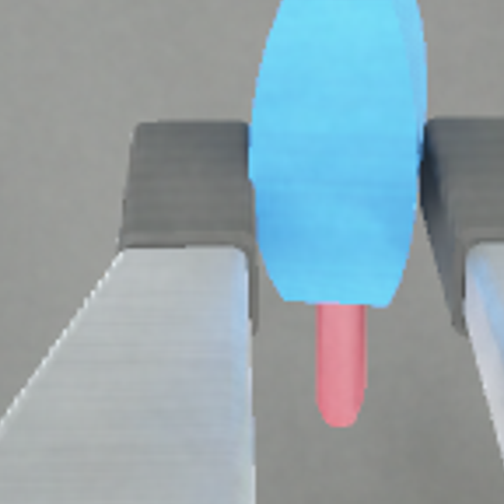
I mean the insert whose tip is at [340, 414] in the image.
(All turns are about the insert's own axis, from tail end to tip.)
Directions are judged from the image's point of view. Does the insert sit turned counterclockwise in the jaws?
no

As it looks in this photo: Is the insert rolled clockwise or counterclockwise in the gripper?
clockwise

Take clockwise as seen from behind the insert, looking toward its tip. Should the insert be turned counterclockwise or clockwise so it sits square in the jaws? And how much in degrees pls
counterclockwise, 9°

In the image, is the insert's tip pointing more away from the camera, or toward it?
away
